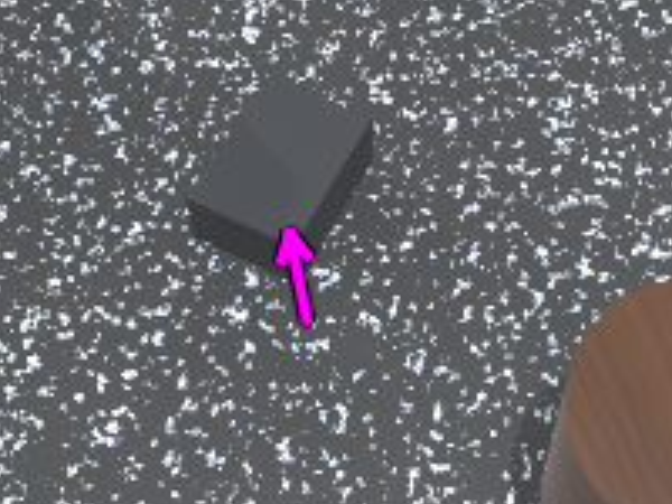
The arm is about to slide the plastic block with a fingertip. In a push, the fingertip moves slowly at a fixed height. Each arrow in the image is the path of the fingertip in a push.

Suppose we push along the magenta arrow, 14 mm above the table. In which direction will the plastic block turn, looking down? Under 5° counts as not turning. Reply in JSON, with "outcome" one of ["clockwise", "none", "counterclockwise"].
{"outcome": "none"}
